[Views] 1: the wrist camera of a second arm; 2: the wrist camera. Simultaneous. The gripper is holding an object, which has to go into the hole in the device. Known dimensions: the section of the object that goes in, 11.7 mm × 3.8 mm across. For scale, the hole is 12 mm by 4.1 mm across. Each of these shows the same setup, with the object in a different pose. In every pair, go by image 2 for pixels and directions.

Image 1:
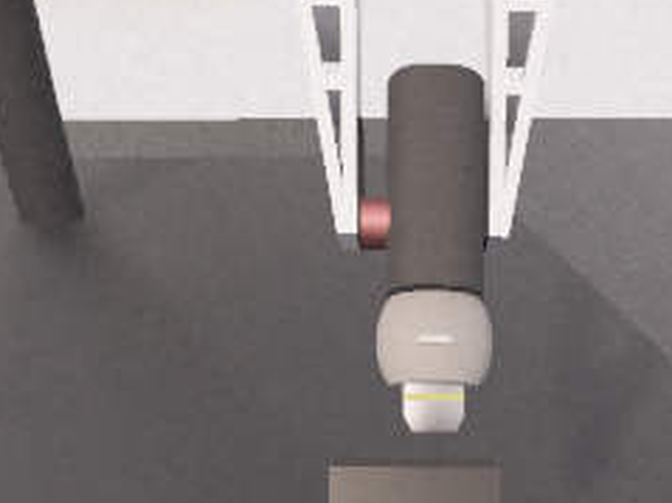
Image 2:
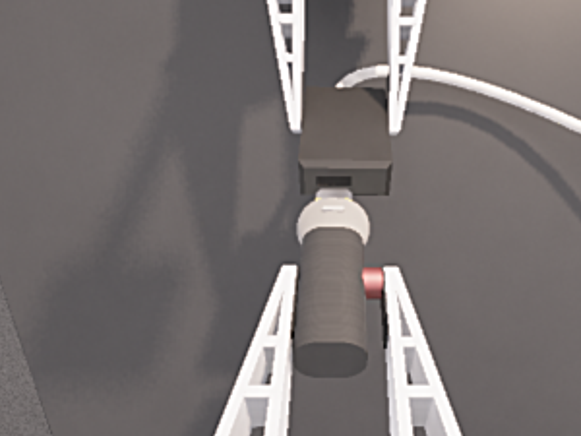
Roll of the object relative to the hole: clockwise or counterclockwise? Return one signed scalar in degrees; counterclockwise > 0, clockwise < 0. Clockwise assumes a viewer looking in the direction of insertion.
0
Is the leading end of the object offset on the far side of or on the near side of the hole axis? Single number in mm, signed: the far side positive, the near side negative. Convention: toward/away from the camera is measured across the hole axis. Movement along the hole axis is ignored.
0
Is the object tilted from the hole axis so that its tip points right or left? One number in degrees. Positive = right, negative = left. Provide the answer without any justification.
0
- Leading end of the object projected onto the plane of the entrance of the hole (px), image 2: (334, 181)
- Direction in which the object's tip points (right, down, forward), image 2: [-0.01, -0.72, 0.70]

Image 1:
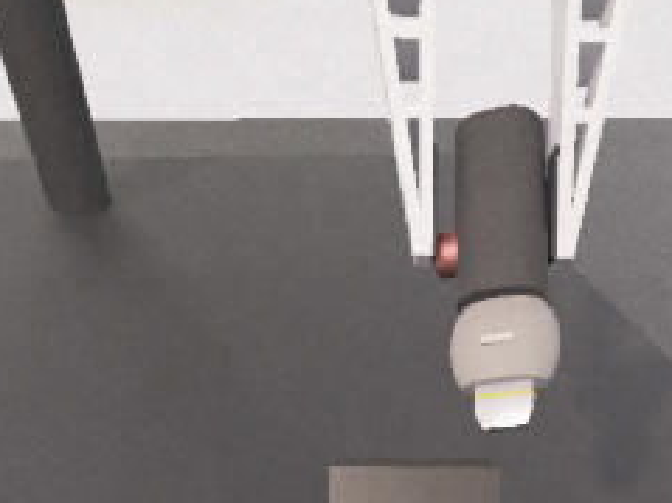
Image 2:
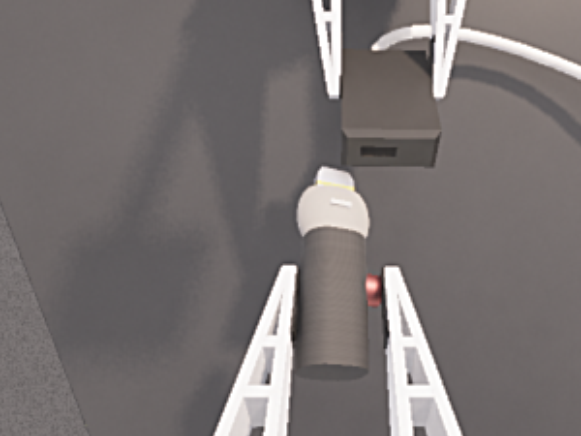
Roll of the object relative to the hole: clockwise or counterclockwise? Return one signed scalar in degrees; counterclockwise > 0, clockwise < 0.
-19
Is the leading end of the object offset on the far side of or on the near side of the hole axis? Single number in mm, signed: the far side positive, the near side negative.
2
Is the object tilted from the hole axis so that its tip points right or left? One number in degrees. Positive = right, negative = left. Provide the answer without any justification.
0
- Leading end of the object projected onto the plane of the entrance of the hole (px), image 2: (334, 158)
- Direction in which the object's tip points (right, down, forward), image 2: [-0.01, -0.88, 0.48]

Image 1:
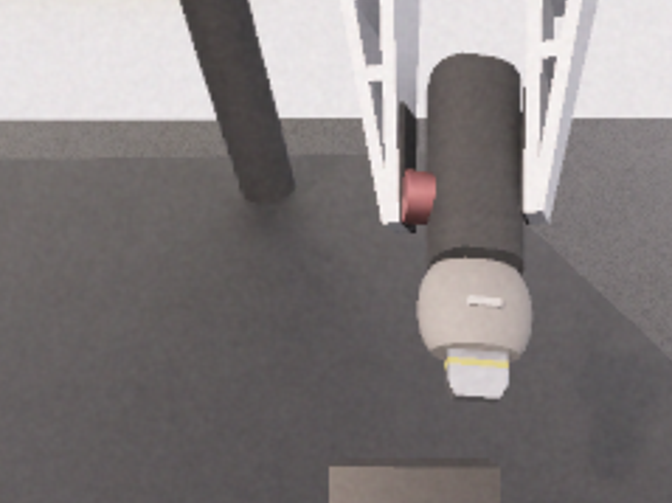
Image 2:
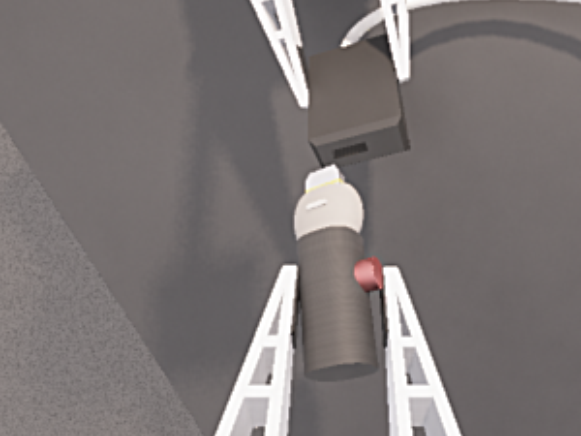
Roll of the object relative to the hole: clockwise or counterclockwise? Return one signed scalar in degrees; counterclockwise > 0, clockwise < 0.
10
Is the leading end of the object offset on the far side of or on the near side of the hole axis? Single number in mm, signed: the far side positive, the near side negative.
-2
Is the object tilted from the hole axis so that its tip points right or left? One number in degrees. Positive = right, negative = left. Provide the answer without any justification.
-3
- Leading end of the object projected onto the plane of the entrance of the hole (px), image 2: (323, 147)
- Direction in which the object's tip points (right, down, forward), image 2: [-0.10, -0.88, 0.47]

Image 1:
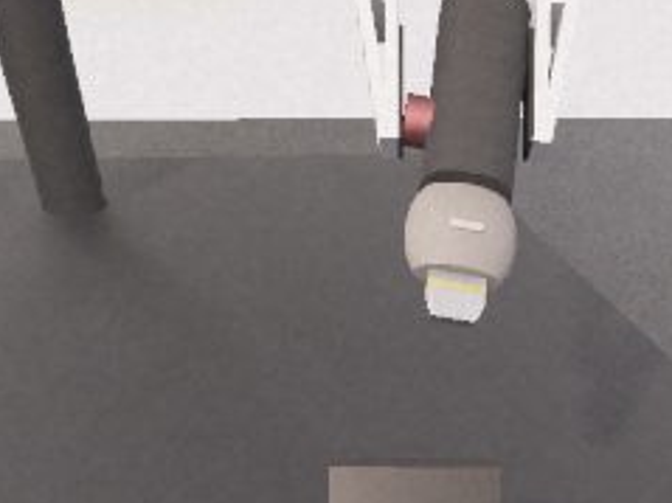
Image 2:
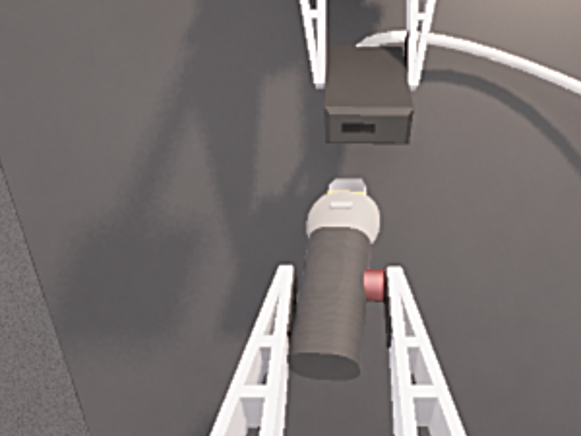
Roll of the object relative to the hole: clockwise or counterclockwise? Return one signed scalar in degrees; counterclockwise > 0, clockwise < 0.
6
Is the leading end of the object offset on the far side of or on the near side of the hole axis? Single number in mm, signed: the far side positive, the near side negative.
3
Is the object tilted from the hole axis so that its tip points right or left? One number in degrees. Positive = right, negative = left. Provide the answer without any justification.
6
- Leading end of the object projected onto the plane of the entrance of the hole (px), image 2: (348, 134)
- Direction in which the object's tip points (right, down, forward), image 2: [0.09, -0.80, 0.60]

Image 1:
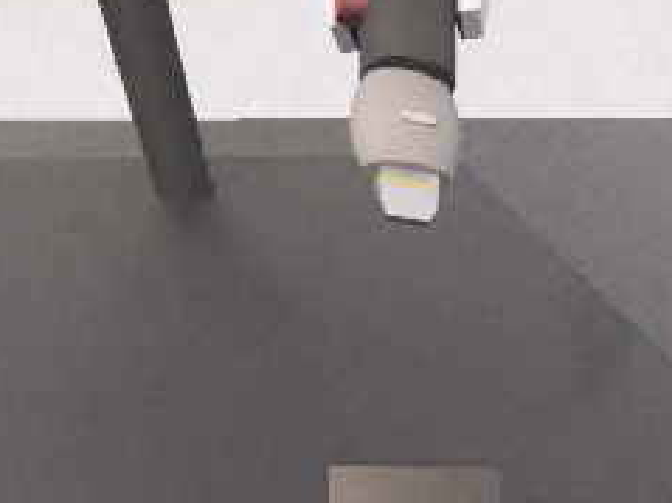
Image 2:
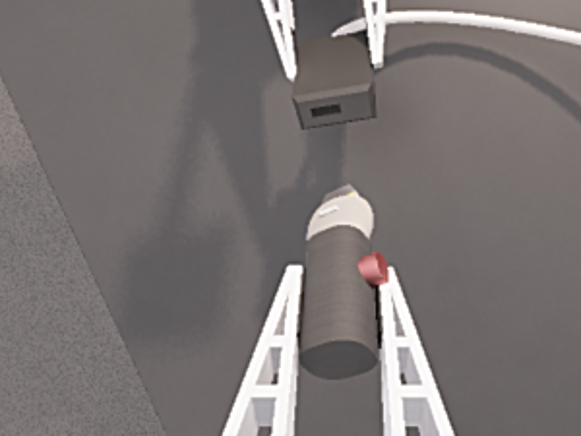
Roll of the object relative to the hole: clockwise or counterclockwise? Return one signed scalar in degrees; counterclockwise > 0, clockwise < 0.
19
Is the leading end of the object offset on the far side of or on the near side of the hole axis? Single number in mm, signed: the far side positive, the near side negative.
2
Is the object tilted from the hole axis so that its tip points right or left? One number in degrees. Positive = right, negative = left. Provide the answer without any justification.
0
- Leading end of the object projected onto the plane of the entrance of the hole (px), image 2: (340, 115)
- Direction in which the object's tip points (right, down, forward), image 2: [-0.01, -0.72, 0.70]
